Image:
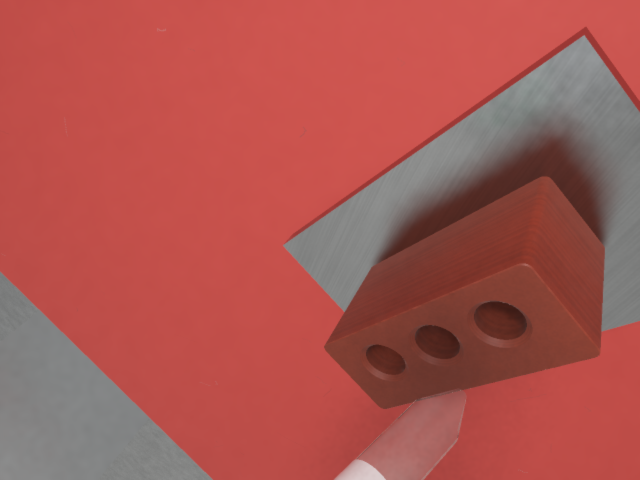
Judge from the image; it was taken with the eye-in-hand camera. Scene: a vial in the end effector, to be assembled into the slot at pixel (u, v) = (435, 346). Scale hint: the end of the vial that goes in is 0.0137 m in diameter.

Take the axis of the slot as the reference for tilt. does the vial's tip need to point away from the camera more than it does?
no

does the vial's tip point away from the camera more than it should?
yes

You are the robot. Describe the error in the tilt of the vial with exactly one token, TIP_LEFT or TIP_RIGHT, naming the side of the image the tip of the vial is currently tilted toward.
TIP_RIGHT

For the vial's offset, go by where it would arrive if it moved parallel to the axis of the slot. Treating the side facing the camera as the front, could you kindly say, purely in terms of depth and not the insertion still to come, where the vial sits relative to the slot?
In front of it

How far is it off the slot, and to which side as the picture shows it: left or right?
10.8 mm to the right

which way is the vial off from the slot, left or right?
right

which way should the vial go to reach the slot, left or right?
left
